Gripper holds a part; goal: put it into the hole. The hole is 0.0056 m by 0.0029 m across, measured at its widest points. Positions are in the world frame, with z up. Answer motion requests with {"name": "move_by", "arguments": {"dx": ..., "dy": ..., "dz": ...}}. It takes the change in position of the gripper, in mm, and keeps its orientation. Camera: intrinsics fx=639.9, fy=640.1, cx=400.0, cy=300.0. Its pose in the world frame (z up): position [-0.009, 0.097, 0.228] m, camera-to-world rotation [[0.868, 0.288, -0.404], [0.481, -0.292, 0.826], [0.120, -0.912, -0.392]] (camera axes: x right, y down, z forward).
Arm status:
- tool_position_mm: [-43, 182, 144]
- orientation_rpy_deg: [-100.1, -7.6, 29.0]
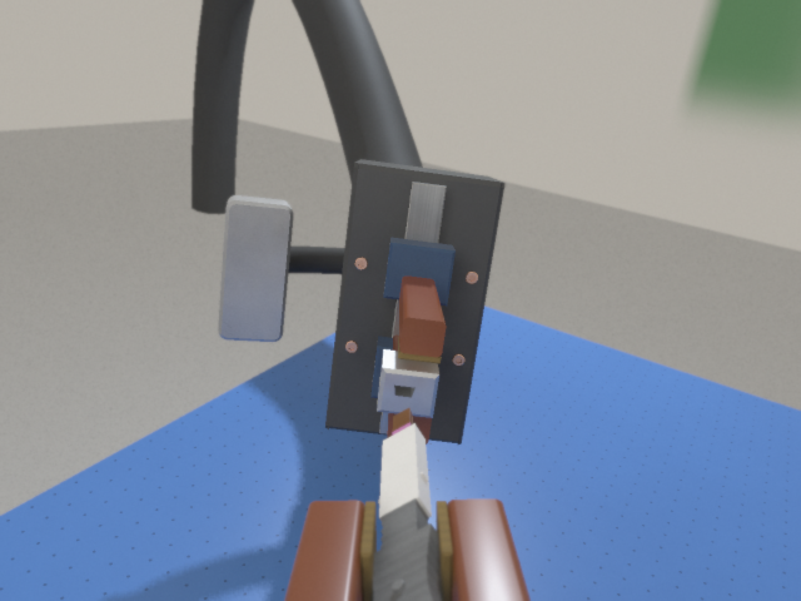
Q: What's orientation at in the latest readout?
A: [-100.1, -7.6, 29.0]
